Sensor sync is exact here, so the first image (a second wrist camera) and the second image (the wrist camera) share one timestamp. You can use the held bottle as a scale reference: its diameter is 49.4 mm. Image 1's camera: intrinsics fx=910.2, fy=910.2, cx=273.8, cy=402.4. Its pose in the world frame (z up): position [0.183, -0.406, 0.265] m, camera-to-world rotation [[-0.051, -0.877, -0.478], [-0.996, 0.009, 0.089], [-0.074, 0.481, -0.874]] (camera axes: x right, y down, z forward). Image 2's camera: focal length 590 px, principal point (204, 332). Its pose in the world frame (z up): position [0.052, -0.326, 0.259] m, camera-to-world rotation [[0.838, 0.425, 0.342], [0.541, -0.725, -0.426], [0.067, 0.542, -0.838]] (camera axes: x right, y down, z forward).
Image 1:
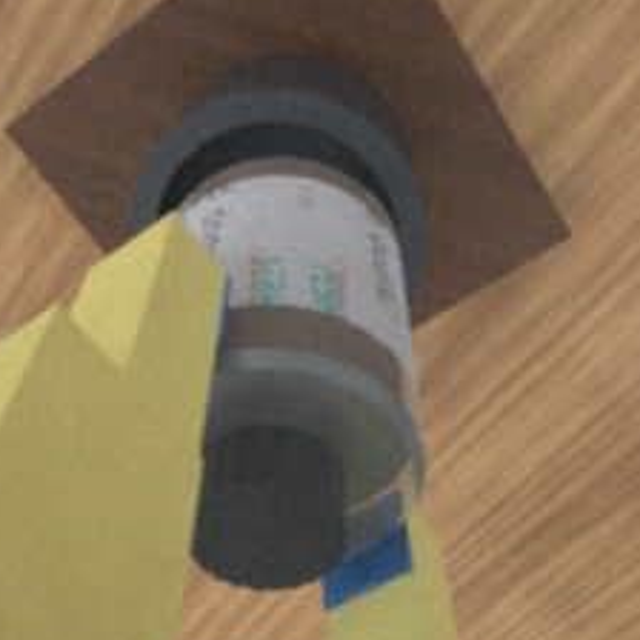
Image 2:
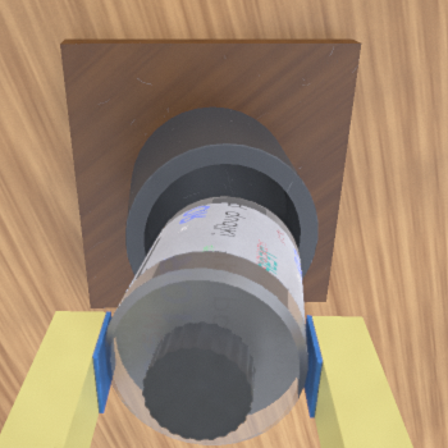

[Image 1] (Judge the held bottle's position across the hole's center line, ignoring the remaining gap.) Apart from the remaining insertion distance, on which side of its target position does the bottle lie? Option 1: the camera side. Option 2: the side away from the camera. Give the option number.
1

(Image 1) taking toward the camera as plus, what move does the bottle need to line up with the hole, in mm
-2.1 mm

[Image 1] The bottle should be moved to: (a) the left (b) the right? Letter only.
a

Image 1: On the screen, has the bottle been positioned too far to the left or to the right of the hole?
It has been positioned too far to the right.

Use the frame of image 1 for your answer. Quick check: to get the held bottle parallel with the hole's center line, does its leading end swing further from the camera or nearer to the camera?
further

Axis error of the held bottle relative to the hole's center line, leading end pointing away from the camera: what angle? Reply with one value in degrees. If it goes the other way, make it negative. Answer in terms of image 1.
-11

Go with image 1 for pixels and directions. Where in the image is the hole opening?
(275, 246)

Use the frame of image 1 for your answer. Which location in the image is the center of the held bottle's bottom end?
(282, 262)

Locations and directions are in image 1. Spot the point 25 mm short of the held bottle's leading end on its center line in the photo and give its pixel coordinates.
(278, 331)

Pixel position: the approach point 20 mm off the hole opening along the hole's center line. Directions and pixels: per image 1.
(268, 278)

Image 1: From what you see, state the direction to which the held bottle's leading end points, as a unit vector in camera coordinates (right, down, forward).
[0.04, -0.65, 0.76]

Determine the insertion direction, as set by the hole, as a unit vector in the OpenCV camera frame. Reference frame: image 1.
[0.07, -0.48, 0.87]

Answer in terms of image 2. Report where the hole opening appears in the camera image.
(222, 241)

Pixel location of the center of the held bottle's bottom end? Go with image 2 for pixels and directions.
(226, 267)

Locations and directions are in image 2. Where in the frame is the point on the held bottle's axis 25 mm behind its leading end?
(219, 298)

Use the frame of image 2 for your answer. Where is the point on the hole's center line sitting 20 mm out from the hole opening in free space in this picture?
(228, 267)

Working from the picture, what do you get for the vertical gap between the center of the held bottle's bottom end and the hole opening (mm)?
14.4

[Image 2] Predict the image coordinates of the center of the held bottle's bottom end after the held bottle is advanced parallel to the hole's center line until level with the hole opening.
(222, 249)

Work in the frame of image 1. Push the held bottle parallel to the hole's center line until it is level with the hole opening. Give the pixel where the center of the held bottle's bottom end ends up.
(286, 240)

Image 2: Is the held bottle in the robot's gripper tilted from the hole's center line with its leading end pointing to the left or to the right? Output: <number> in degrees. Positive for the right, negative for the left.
9

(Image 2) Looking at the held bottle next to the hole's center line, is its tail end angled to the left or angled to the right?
left
